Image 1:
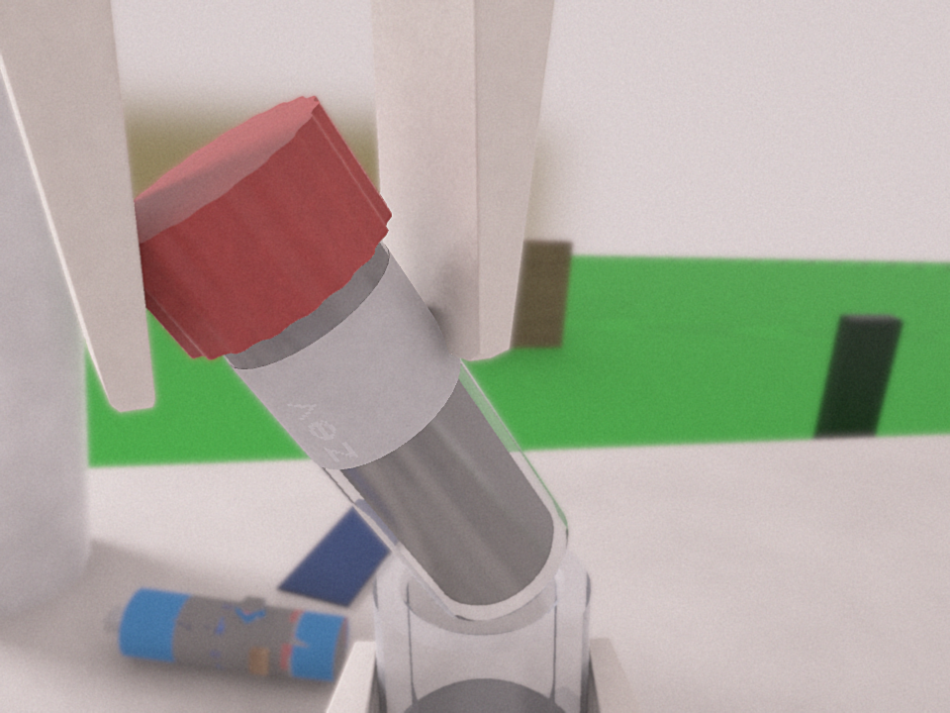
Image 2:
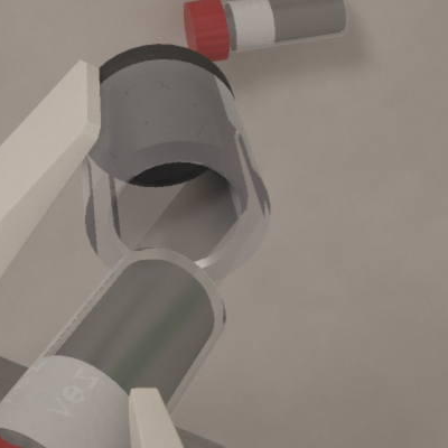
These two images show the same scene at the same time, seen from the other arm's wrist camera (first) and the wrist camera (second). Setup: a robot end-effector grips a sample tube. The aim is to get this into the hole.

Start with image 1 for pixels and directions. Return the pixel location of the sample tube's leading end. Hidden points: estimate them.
[503, 559]
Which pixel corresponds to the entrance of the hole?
[481, 580]
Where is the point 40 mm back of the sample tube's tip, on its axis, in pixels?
[234, 207]
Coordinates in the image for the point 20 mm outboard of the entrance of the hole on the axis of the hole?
[478, 398]
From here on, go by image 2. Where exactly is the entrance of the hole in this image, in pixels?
[177, 218]
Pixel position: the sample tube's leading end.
[171, 295]
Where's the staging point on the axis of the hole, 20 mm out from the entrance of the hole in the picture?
[201, 340]
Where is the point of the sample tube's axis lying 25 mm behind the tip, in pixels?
[64, 443]
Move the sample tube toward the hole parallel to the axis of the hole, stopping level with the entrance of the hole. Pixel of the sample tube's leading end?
[165, 259]
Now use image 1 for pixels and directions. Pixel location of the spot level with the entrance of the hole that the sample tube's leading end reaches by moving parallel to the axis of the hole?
[503, 617]
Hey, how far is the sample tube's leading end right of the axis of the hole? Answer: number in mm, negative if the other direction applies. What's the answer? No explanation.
+2
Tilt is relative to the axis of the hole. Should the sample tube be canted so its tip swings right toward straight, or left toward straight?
Left
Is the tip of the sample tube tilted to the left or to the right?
The tip is tilted to the right.
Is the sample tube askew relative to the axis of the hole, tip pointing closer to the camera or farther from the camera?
Farther
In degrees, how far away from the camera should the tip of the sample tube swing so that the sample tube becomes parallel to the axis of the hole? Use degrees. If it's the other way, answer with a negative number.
-15.6
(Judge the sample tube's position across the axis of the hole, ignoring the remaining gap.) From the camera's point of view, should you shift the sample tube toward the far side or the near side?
The far side
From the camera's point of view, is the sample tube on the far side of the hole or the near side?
The near side
